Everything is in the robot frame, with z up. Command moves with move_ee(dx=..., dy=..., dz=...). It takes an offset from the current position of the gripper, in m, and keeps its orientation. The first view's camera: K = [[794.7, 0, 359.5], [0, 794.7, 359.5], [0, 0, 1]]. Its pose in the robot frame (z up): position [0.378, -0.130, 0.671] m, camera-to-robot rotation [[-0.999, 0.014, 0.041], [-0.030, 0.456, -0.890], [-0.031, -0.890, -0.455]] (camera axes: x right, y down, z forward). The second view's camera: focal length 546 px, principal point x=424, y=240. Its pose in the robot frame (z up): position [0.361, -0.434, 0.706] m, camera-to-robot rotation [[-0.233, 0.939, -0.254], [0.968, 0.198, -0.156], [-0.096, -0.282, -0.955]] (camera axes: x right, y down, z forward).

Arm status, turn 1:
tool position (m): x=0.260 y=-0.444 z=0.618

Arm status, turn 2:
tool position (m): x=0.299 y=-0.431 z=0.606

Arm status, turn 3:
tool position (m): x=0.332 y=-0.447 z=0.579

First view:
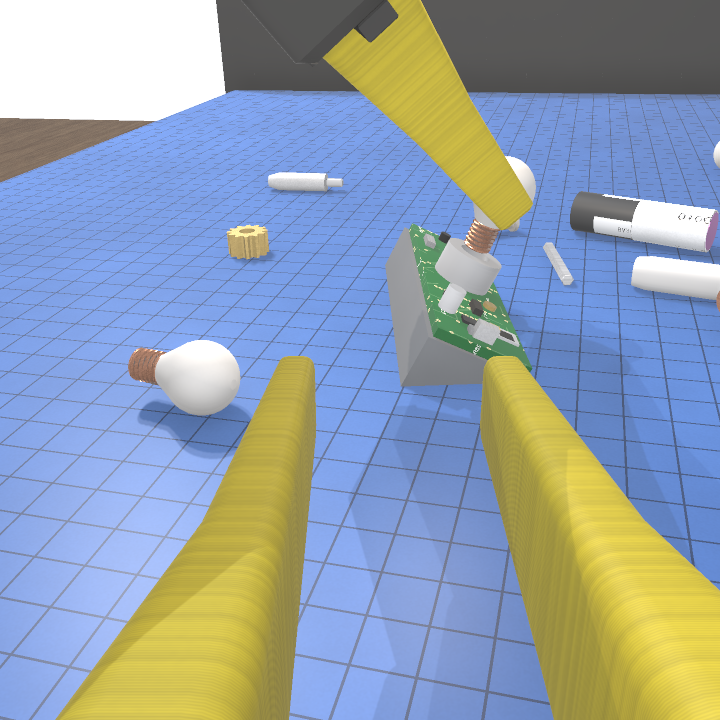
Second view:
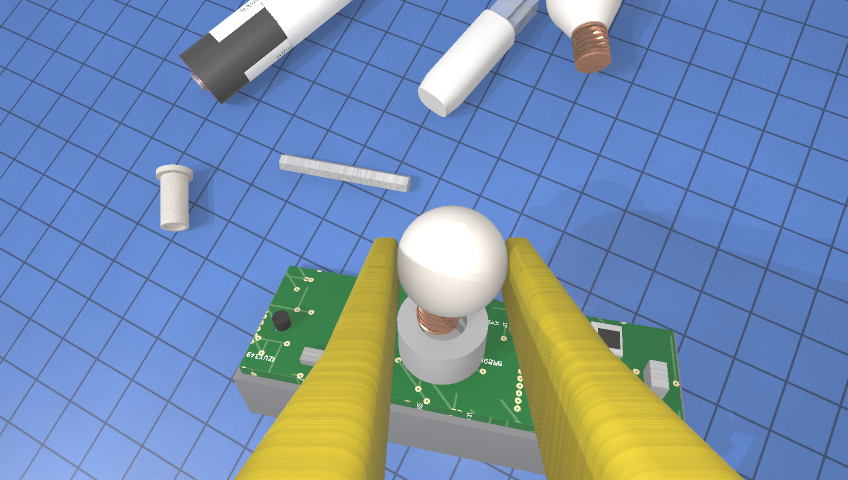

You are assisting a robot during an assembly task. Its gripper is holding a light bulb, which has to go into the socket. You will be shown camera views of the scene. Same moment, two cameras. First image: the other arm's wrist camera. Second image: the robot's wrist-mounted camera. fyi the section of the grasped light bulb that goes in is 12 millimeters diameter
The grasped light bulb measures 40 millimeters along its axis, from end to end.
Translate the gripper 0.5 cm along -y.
move_ee(dx=0.000, dy=-0.005, dz=0.000)
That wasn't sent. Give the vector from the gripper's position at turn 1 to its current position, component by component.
x=0.072 y=-0.003 z=-0.039
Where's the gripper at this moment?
x=0.332 y=-0.447 z=0.579
